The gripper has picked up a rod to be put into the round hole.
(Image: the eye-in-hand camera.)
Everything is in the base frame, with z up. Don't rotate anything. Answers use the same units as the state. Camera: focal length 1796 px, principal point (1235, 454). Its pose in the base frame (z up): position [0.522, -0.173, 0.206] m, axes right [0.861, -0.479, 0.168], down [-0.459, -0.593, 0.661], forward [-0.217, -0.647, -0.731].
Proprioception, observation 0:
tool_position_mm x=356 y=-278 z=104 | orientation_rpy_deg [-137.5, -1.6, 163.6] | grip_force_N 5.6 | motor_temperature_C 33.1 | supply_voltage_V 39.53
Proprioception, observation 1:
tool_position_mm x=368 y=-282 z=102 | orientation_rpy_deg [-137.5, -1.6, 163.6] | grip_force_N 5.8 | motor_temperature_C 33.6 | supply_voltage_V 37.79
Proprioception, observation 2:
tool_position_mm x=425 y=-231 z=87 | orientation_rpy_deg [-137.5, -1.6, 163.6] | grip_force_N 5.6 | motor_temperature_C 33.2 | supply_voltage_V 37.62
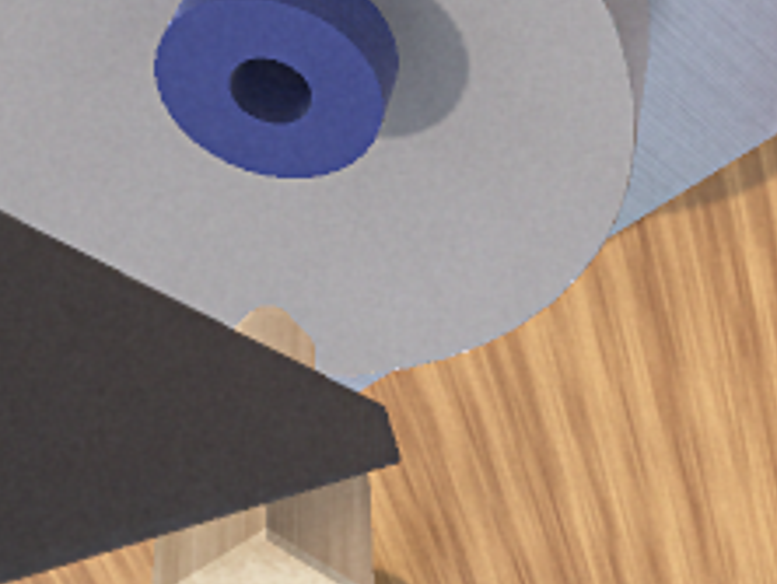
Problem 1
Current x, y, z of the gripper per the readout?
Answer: x=425 y=-231 z=87

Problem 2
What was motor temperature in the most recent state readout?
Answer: 33.2 C

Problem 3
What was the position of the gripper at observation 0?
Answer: x=356 y=-278 z=104

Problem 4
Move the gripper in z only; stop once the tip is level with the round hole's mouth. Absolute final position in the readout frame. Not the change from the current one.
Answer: x=425 y=-231 z=58
